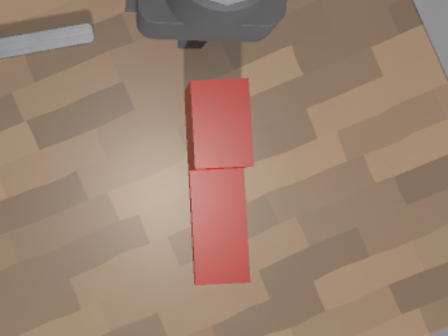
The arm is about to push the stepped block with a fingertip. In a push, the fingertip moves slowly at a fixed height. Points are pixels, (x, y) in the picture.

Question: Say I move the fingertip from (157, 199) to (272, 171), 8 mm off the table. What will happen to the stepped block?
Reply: It slides, and turns counterclockwise by about 60° (seen from above).

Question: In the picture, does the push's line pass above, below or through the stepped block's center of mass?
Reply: Below it

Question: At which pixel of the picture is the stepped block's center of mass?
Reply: (217, 150)

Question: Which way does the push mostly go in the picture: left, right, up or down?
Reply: right
